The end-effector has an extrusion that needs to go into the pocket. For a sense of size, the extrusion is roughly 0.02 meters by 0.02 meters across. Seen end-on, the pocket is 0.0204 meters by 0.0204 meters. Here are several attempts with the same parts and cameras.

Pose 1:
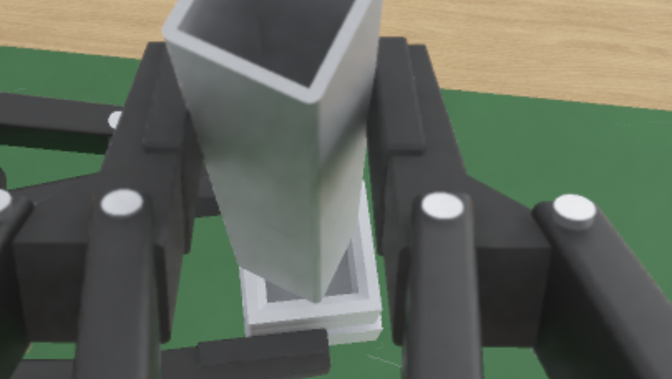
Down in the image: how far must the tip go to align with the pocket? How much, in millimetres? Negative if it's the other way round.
-0.4
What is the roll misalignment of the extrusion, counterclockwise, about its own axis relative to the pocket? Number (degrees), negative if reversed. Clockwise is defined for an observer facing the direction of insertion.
-33
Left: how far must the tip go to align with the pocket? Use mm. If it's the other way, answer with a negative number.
-2.4
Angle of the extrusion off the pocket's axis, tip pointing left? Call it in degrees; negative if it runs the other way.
-2
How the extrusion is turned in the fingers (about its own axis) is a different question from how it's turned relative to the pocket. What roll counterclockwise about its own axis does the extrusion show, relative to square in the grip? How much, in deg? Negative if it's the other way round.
-26
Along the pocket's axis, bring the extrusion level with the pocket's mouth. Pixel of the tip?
(297, 252)

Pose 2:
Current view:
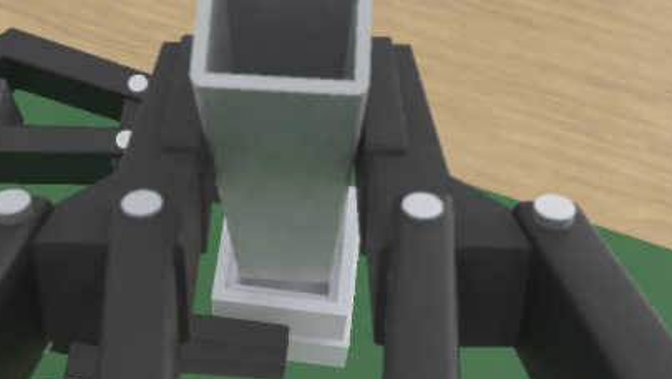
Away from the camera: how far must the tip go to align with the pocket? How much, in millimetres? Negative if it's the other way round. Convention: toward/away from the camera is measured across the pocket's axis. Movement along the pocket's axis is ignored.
0.0
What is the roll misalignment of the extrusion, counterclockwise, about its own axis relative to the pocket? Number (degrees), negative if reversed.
4
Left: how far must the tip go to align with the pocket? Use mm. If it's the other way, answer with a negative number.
0.0
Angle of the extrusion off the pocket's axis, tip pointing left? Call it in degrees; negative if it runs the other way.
0
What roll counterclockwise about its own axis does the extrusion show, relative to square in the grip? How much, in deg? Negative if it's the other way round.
-3
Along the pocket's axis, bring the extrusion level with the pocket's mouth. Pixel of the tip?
(287, 241)

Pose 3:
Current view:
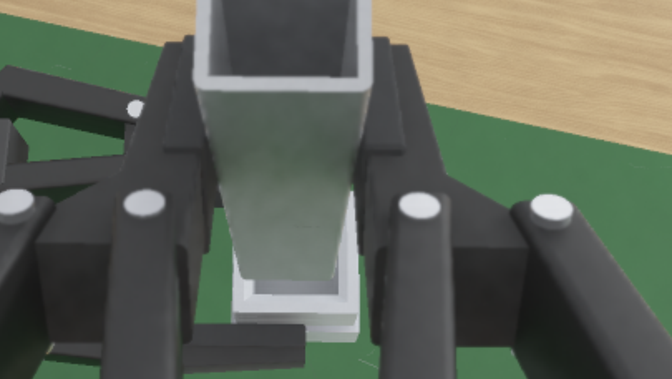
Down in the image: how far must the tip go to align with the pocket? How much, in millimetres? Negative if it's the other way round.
-1.8
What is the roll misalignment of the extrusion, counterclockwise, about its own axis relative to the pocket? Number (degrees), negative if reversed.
0
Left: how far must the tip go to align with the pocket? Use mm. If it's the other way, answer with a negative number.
-2.0
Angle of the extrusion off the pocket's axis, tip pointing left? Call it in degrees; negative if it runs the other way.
0
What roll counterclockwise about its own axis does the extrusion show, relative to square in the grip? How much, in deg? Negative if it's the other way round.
0
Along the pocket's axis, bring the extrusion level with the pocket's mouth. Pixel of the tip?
(287, 257)

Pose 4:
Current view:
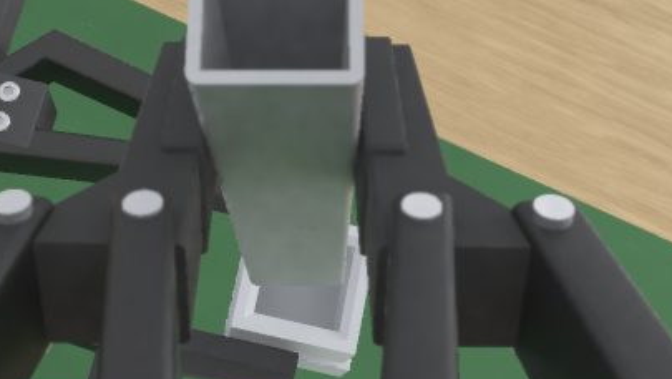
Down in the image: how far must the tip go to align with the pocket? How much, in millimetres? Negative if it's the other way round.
4.2
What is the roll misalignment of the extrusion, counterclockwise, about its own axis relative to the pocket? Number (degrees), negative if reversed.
11
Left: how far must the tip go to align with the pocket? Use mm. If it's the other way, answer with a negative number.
-4.0
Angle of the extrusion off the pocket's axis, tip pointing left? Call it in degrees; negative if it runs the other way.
-6
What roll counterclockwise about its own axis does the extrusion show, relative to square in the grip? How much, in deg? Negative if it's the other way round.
0
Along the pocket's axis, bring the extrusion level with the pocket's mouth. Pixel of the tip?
(288, 259)
